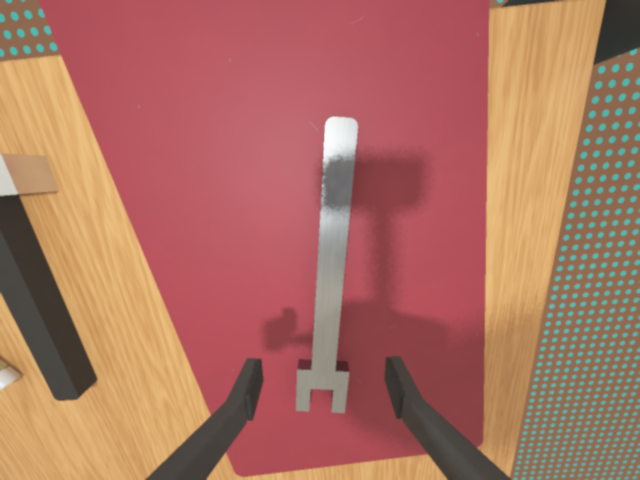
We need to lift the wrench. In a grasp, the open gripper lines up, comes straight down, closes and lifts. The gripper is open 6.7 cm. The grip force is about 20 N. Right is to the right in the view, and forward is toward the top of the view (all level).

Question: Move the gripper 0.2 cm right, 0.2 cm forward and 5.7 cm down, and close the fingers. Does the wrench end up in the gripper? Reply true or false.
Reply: false

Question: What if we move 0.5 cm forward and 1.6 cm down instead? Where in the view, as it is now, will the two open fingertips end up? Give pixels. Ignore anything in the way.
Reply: [268, 340] and [378, 339]

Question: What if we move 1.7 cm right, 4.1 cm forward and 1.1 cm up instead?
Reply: [288, 315] and [435, 313]

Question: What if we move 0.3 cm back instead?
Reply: [263, 373] and [384, 371]
